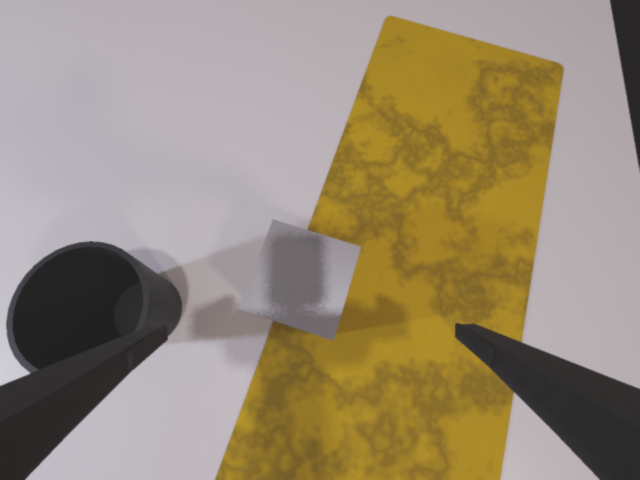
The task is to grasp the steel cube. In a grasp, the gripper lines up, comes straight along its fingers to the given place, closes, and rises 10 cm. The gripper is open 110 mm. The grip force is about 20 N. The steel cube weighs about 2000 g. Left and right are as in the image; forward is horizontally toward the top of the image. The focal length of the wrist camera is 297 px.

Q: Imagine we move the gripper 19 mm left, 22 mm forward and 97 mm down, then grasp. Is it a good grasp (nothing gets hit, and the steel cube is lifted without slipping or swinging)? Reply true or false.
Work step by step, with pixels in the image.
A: Open fingertips: (209, 293) and (363, 292)
Their height above the table: 44 mm
Way in: clear.
The fingers overlap it by 22 mm from their tips.
Width at the pads: 71 mm
Once gripped, the pads press on it about 20° from head-on.
Weight: about 2000 g
Center of mass: (303, 282)
That's more twist than the pads can resist.
Answer: false

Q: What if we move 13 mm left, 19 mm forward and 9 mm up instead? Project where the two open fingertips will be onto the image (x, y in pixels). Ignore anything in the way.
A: (125, 278) and (425, 277)

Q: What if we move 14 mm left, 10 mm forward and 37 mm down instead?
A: (177, 307) and (393, 306)
